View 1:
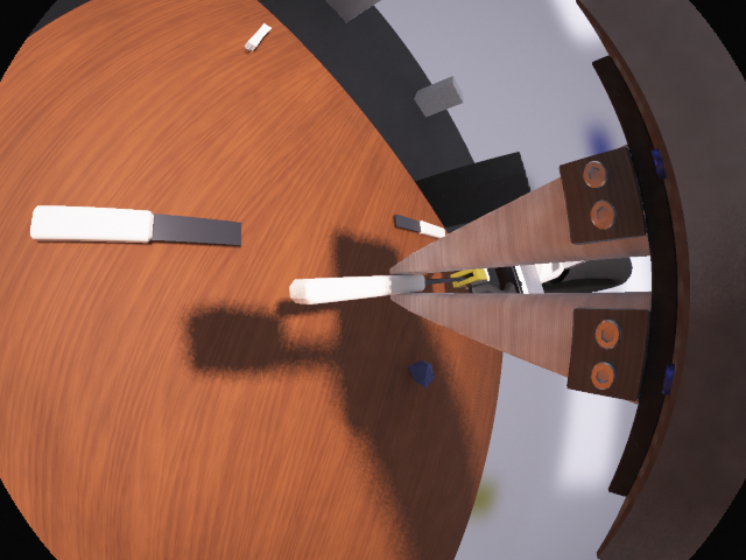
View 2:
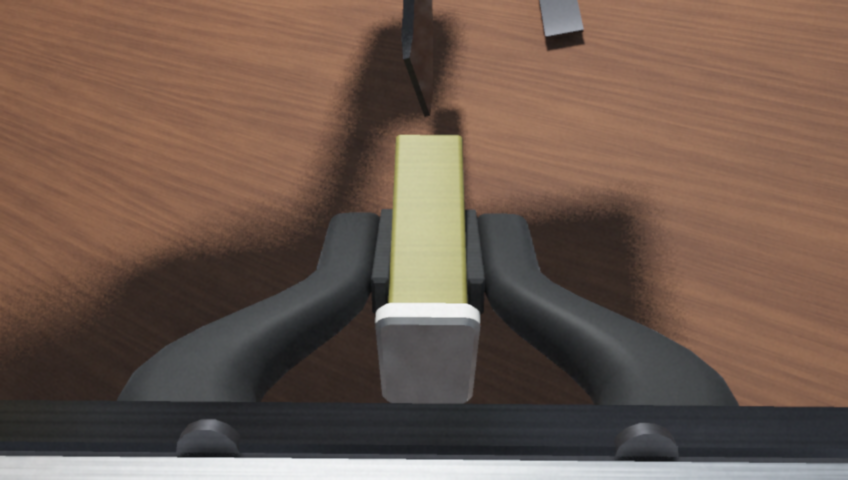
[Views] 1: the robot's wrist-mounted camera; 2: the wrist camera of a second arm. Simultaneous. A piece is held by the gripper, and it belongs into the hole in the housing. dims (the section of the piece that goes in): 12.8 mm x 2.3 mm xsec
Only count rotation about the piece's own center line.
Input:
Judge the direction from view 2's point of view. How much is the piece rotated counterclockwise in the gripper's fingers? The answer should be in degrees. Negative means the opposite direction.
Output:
0
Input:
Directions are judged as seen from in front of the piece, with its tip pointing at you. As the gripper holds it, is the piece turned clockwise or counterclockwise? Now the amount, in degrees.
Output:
0°
